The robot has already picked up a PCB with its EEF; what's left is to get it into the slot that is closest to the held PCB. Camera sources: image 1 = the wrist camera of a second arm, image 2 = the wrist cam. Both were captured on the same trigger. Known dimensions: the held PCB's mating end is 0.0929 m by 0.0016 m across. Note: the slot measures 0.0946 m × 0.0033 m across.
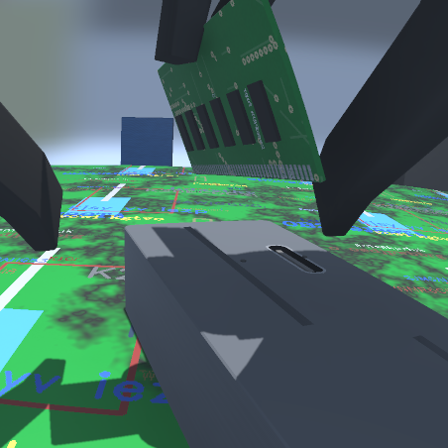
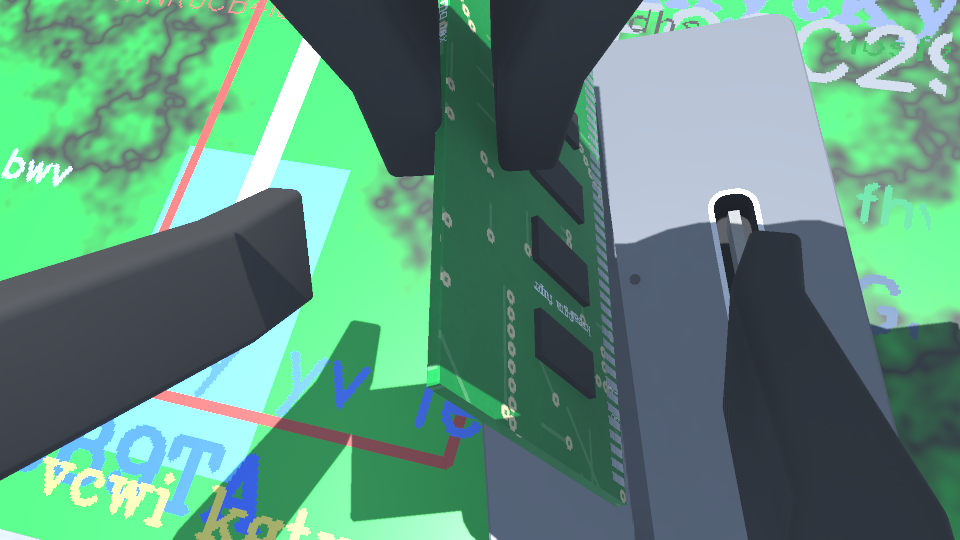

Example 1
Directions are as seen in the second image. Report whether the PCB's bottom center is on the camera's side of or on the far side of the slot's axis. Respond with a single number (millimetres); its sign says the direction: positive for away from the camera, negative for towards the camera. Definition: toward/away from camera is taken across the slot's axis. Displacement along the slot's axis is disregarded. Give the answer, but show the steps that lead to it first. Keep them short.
The second image: bottom at [600, 221], slot at [611, 283]
The first image: bottom at [239, 175], slot at [231, 262]
Let g be the gap along the axis, d the offset away from the second image's camera, and s the offset to the right in the second image
s ≈ 0.0 mm
In the second image it looks 10.0 mm out along the axis: 0.4 g + 0.92 d = 10.0
In the first image it looks 26.9 mm out along the axis: 0.95 g + 0.28 d + 0.15 s = 26.9
Solving: g = 28.8 mm, d = -1.7 mm
Final answer: -1.7

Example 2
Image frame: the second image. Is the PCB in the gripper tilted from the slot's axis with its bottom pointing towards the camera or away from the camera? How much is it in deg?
9 deg towards

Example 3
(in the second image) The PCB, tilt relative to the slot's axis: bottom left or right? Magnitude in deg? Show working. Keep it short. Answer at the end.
Bottom at [600, 221]
30 mm back along its center line: [505, 115]
If it were straight, that would be at [581, 118]
The difference has a component of 75.9 px left
At about 7.46 px/mm, that's 75.9 / 7.46 = 10.2 mm
Its back end leans asin(10.2 / 30) = 20° that way, so its bottom points right
Final answer: 20 deg right

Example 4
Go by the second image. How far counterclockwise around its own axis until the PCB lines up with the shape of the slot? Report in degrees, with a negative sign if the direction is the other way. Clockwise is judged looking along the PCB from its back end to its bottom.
1
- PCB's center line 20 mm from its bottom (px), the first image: [219, 114]
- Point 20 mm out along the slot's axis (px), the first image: [235, 202]
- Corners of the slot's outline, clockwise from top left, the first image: [183, 227], [191, 227], [312, 322], [301, 324]
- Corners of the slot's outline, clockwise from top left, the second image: [576, 80], [592, 78], [654, 535], [634, 537]
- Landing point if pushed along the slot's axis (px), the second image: [612, 291]
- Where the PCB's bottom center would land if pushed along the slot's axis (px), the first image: [233, 263]
